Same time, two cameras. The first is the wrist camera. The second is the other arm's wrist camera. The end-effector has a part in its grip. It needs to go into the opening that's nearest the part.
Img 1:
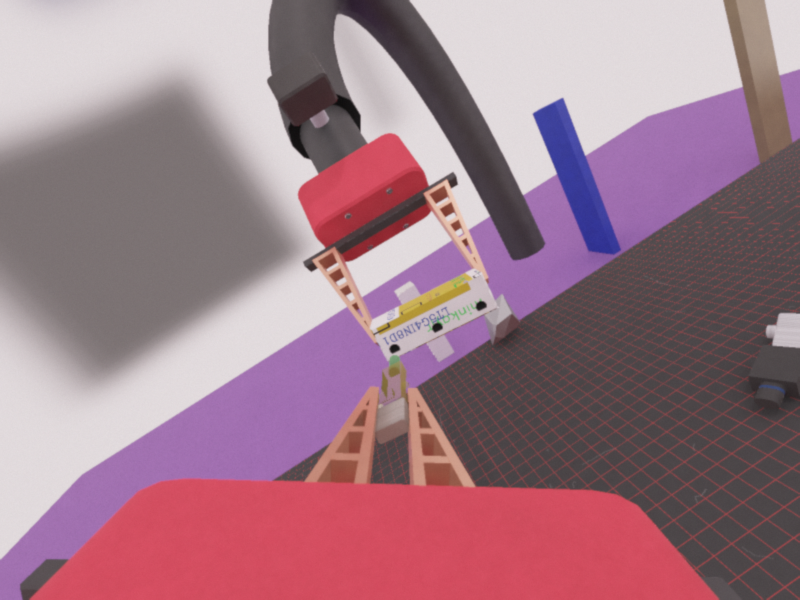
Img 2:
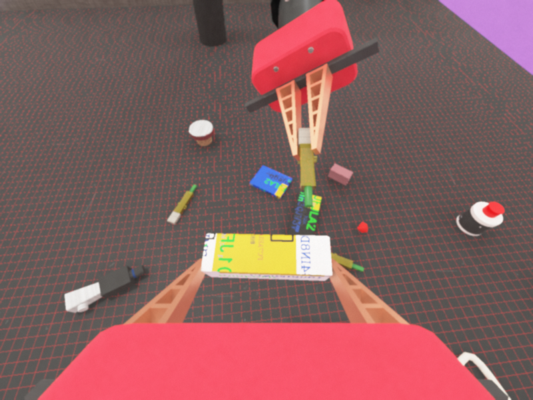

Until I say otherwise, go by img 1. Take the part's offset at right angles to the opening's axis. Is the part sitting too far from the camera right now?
No
